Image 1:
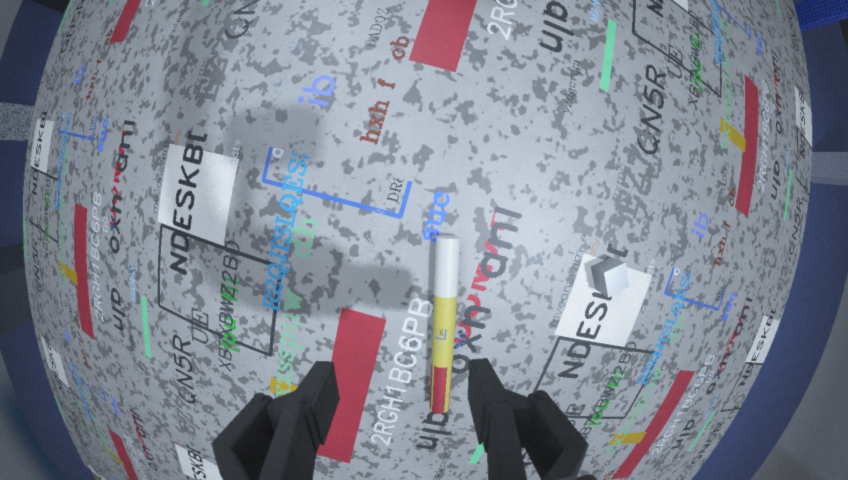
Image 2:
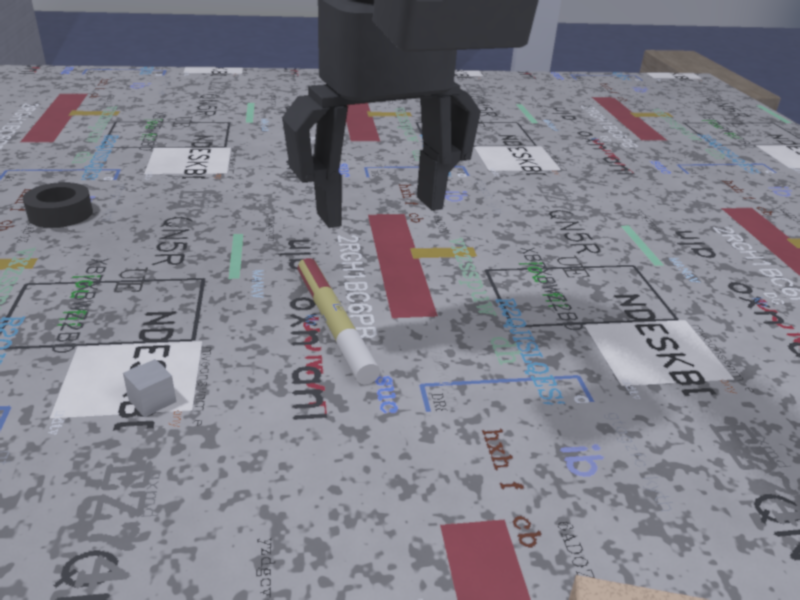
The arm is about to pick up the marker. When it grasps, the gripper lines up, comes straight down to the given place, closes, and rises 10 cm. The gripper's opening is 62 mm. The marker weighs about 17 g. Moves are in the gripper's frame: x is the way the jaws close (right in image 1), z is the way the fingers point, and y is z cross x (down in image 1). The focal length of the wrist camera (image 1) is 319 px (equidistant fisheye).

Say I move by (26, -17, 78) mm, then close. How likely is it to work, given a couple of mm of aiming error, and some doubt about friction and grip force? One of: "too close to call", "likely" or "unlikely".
unlikely

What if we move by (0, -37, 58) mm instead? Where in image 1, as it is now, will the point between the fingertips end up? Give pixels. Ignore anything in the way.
(402, 274)

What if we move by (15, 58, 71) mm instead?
(430, 390)
